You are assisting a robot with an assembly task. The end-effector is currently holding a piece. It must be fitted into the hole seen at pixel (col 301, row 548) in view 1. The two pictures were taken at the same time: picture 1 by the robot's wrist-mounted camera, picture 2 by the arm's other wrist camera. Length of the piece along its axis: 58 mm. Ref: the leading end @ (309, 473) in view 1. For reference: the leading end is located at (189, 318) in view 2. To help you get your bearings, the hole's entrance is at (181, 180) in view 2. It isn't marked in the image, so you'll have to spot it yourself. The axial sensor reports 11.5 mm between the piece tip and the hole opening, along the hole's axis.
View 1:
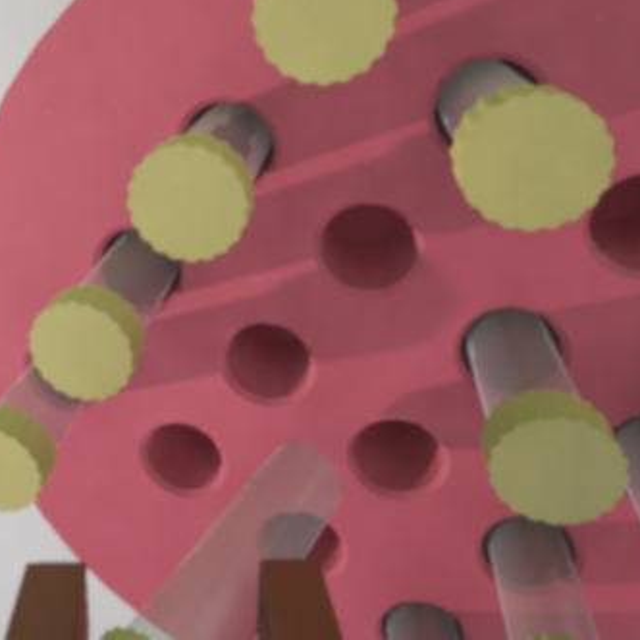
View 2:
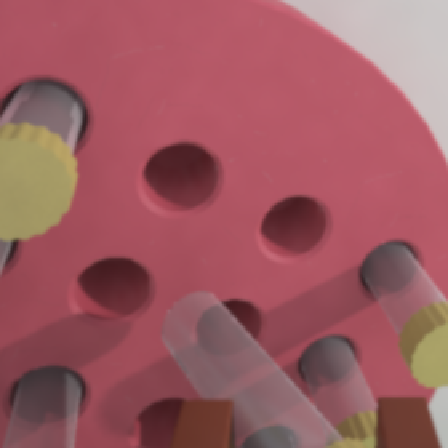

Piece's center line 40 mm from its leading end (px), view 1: (195, 626)
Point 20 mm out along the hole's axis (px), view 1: (293, 627)
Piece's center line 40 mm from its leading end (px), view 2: (286, 441)
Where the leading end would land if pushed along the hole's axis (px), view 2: (185, 288)
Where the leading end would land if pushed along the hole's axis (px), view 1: (313, 436)
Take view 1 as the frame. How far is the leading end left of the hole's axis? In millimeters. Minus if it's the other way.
0.0
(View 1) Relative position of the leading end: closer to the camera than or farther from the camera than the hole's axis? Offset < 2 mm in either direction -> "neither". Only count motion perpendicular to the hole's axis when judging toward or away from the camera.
Closer
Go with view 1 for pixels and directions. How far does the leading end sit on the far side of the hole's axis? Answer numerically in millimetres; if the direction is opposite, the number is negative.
-30.3
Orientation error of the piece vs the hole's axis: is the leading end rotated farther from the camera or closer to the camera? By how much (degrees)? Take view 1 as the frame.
Closer, 1°
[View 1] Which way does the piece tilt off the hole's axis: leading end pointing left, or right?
Right
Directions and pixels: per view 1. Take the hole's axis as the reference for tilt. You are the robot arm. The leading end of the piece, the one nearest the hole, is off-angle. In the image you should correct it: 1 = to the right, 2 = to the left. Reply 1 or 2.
2
